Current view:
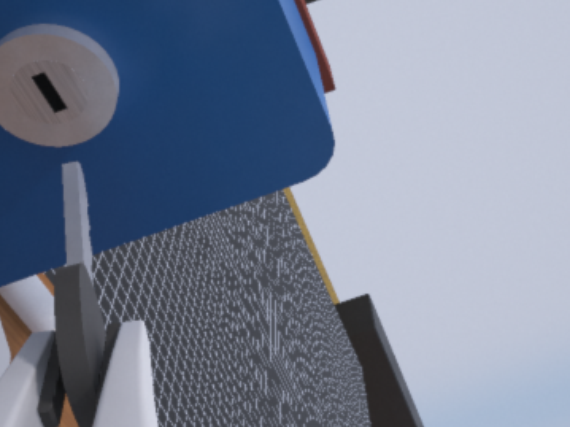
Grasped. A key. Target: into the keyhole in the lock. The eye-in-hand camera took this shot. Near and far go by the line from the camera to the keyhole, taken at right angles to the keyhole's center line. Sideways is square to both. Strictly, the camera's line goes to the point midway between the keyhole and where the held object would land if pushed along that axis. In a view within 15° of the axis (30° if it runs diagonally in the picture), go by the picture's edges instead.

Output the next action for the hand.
Tilt the key's tail end 12 deg left, pivoting on its tip. Turn it 16 deg counterclockwise, as seen from its tail end. Shift the key 9.0 mm left and 9.5 mm to the near side. Then push it straight in.
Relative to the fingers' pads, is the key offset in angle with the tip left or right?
left
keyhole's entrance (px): [49, 92]
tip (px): [74, 169]
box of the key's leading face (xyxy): [65, 163, 82, 176]
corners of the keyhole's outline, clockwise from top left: [30, 76], [44, 71], [68, 108], [54, 113]
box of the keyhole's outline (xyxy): [30, 71, 68, 113]
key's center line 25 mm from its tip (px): [80, 261]
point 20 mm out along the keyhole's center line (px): [28, 148]
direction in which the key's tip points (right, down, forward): [-0.29, -0.60, 0.74]
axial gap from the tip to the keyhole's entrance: 10.1 mm
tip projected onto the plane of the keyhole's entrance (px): [81, 141]
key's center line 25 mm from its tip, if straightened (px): [50, 254]
